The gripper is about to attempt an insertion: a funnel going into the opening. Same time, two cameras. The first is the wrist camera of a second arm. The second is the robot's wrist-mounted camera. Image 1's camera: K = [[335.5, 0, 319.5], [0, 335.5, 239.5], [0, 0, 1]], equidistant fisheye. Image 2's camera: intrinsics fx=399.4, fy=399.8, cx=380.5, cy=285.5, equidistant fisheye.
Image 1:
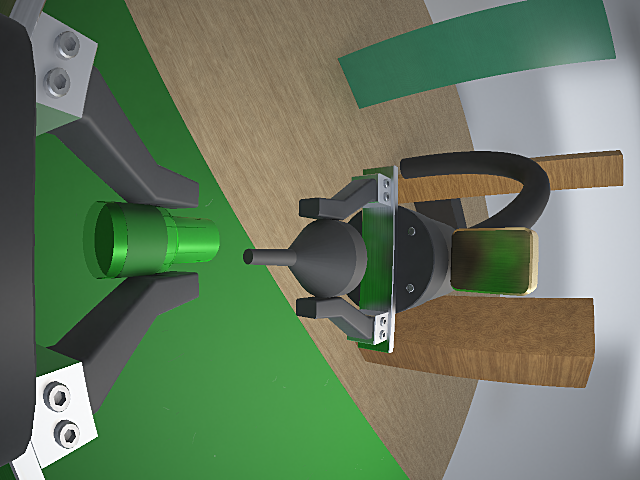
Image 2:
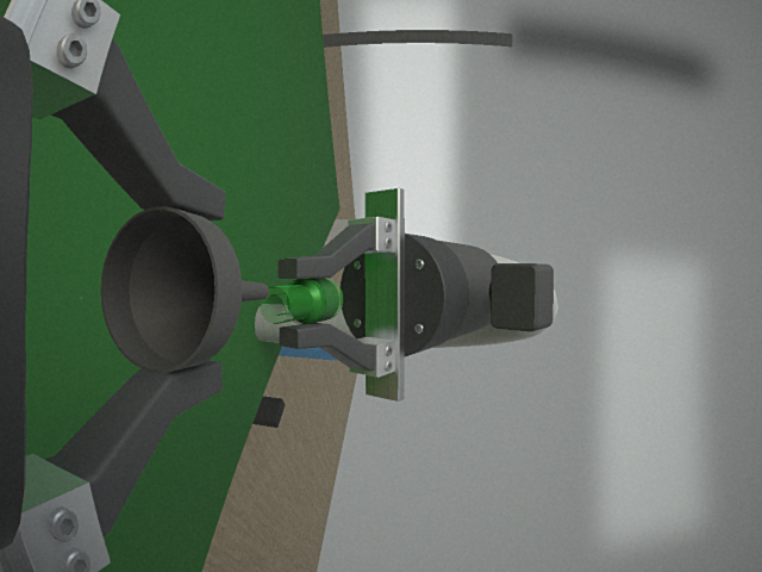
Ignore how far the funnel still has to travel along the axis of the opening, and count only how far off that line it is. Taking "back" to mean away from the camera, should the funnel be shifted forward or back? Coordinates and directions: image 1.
back

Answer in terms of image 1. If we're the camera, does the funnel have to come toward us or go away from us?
away from us

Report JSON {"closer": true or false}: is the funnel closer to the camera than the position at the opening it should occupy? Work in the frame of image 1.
{"closer": true}

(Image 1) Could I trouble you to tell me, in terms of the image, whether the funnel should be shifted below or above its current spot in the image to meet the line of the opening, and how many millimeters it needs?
Above, 6 mm

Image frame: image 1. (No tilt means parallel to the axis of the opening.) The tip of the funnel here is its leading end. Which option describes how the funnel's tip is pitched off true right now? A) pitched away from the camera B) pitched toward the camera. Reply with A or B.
A

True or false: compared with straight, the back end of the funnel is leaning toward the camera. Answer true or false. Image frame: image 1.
true

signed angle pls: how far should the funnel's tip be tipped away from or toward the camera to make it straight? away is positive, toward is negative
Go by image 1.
-10°

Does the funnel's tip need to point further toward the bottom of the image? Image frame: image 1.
Yes

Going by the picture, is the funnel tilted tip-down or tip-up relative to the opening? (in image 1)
tip-up
